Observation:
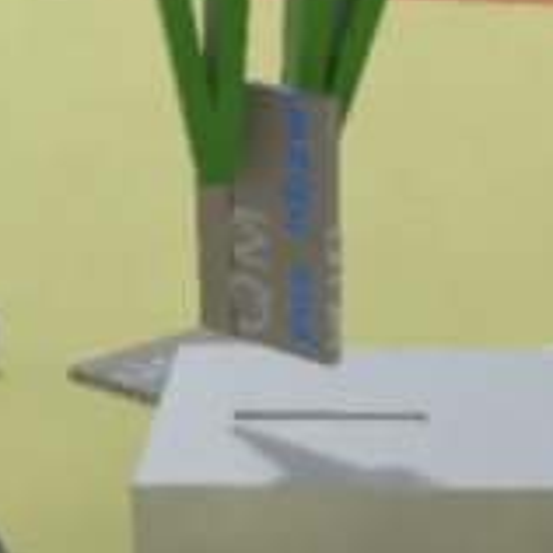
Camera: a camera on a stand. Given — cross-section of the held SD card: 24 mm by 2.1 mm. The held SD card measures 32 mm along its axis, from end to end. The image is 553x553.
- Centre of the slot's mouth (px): [329, 416]
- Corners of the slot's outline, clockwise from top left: [234, 411], [426, 412], [426, 420], [232, 419]
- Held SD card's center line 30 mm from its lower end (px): [263, 100]
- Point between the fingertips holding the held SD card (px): [258, 168]
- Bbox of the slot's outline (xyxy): [232, 411, 426, 420]
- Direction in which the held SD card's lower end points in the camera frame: [0.00, 0.87, 0.49]
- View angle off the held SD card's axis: 73 degrees
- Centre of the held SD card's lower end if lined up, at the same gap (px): [328, 331]
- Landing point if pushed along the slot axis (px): [271, 431]
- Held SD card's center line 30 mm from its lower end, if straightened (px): [263, 100]

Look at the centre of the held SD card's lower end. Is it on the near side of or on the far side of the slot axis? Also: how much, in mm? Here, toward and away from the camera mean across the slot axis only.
Near side, 6 mm

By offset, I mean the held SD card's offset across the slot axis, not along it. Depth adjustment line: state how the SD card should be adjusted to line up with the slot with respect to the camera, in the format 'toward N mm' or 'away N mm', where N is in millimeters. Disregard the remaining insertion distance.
away 6 mm

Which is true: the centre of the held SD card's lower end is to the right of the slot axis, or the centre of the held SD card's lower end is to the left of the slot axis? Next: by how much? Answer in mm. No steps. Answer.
Left, 8 mm

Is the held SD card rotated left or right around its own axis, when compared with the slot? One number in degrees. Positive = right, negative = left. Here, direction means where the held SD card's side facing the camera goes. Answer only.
-43

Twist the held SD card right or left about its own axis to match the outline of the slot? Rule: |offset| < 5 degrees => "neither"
Right

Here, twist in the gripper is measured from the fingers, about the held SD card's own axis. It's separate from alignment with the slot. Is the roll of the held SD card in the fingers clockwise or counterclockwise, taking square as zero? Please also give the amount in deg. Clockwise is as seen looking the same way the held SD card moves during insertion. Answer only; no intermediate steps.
Counterclockwise, 30 degrees
